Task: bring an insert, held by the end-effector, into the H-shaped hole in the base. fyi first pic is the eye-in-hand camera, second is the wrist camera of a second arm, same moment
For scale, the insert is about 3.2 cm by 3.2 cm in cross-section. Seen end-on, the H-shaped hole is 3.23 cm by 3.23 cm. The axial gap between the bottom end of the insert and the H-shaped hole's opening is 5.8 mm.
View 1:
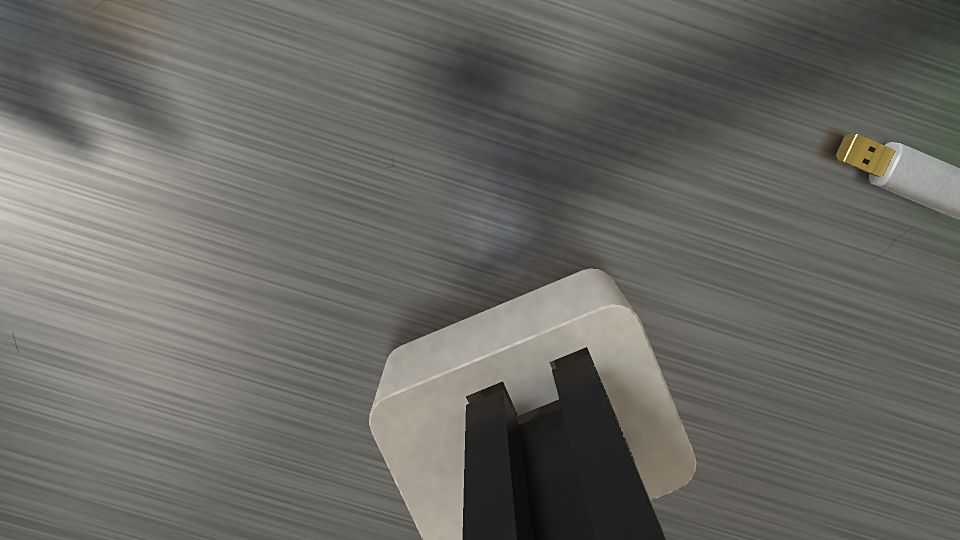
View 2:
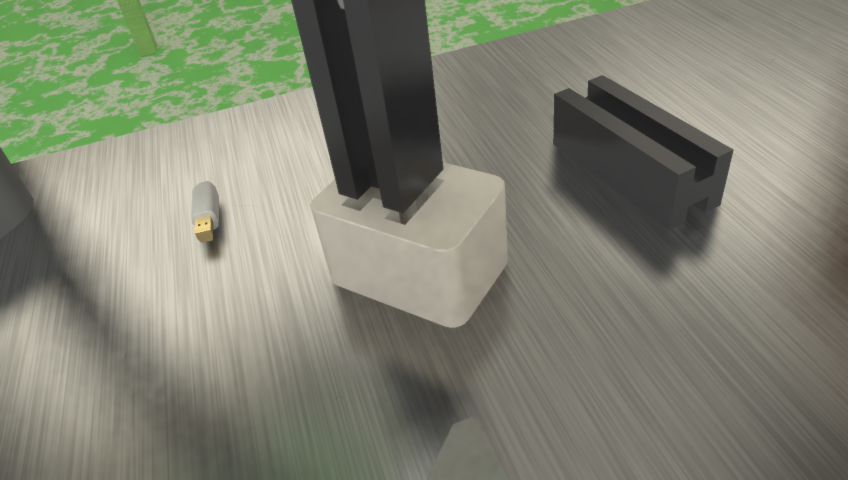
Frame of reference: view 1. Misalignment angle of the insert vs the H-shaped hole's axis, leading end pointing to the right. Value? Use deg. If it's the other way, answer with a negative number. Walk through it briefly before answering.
Leading end at (552, 437)
30 mm back along its center line: (564, 491)
If it were straight, that would be at (564, 491)
The difference has a component of 0.1 px to the right
At about 4.74 px/mm, that's 0.1 / 4.74 = 0.0 mm
Its rear end leans asin(0.0 / 30) = 0° that way
So: 0

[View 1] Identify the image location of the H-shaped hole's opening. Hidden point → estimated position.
(550, 428)

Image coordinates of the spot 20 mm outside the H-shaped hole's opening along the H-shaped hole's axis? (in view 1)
(557, 461)

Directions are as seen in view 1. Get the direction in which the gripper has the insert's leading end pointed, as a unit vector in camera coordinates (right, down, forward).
[-0.01, -0.20, 0.98]

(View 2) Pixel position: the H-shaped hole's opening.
(393, 192)

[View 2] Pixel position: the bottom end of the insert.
(391, 181)

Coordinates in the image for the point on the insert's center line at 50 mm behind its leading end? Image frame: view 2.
(372, 72)

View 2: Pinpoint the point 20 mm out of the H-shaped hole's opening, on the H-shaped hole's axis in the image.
(386, 153)

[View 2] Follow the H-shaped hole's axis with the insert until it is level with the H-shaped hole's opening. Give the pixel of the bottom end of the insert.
(393, 192)

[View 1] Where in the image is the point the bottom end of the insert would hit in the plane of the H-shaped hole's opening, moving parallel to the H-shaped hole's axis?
(550, 429)
